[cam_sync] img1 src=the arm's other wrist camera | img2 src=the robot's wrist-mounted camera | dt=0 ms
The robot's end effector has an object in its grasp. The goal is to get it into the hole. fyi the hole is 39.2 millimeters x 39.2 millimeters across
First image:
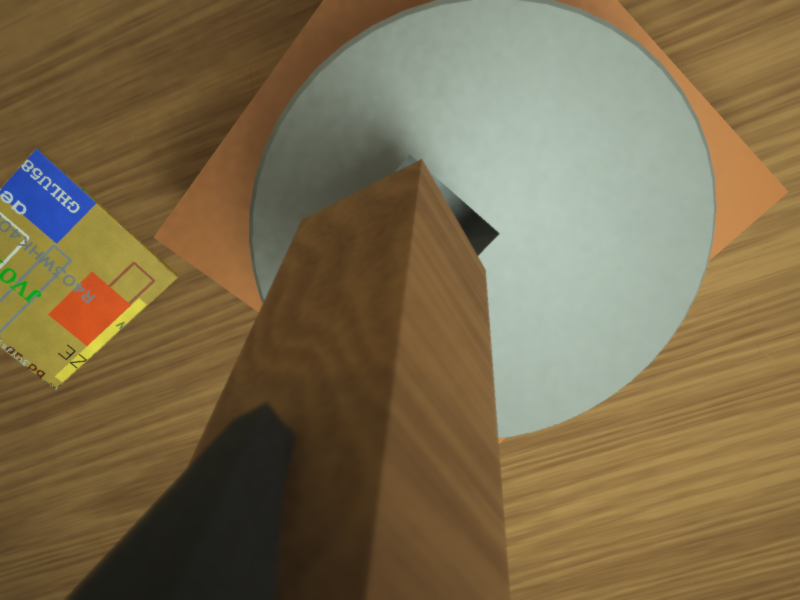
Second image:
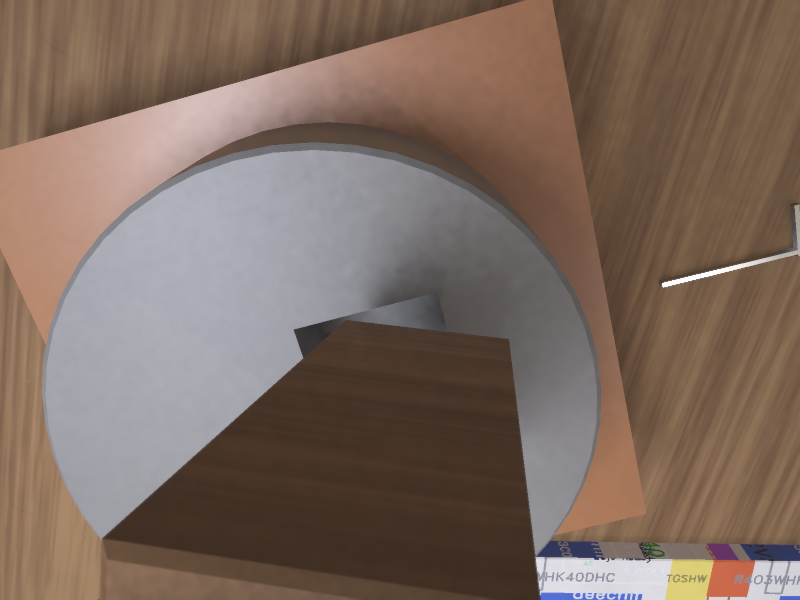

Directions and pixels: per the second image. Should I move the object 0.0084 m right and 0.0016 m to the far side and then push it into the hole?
Not yet. That move goes the wrong way. Tilt the object's tail end 8° right and 11° to the far side, pivoting on its tip. Roll it 20° counterclockwise, as seen from its tail end. Move the object 0.0084 m left and 0.0016 m to the far side. Then slide it straight in.
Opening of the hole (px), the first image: [415, 239]
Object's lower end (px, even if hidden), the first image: [395, 243]
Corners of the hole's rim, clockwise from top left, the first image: [409, 154], [499, 233], [420, 315], [331, 245]
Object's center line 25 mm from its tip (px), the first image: [386, 294]
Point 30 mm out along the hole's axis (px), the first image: [417, 273]
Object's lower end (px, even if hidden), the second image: [418, 406]
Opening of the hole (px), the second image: [384, 376]
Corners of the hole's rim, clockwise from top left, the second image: [293, 329], [437, 292], [471, 421], [336, 454]
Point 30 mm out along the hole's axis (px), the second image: [384, 432]
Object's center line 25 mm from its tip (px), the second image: [407, 441]
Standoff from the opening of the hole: 0.0211 m
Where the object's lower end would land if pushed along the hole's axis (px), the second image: [415, 369]
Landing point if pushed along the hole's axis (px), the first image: [396, 222]
